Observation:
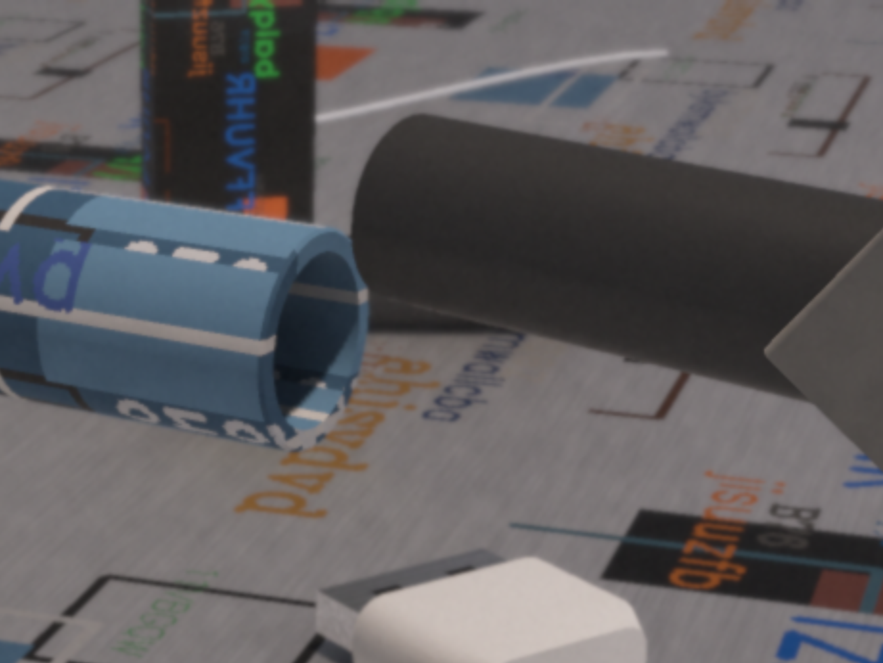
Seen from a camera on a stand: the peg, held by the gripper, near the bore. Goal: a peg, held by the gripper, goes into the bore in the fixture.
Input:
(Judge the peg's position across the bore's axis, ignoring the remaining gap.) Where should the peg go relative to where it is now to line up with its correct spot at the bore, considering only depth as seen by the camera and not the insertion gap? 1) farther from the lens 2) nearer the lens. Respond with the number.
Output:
1
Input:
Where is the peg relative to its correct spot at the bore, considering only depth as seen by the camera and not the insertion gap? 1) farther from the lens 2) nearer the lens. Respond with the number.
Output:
2
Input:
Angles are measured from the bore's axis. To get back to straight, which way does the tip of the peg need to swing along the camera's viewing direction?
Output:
Toward the camera
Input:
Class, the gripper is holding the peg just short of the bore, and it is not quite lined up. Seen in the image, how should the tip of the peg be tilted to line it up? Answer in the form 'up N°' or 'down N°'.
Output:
down 4°
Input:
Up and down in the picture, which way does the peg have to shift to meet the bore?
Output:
Down
